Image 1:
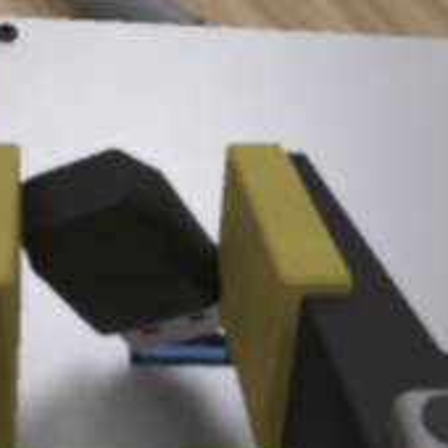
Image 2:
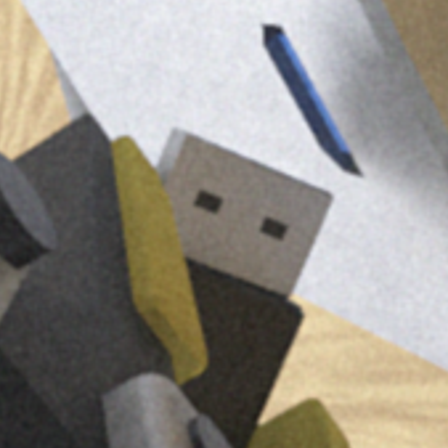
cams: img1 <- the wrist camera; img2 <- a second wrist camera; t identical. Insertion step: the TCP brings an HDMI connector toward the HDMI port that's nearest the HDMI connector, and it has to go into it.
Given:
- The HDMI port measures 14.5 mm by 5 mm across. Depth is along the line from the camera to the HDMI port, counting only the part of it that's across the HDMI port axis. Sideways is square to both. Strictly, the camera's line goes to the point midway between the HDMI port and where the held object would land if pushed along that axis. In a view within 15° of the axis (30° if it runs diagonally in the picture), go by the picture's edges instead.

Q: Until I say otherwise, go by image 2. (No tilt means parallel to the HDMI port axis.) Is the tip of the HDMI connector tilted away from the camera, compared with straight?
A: No

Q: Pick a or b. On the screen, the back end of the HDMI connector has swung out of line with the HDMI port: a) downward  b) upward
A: a

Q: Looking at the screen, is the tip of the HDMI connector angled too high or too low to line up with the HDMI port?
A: Too high

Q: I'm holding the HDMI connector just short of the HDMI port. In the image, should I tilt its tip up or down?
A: Down

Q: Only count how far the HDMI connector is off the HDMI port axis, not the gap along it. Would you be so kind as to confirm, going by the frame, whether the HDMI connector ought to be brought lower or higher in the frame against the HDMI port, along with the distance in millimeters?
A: Higher, 1 mm
